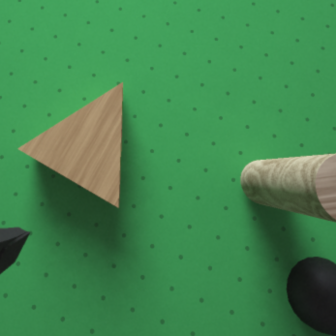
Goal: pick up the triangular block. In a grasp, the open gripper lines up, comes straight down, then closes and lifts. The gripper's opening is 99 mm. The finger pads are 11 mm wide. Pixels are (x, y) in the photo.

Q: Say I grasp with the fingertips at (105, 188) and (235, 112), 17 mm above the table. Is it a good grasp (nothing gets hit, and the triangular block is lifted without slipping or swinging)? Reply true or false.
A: false
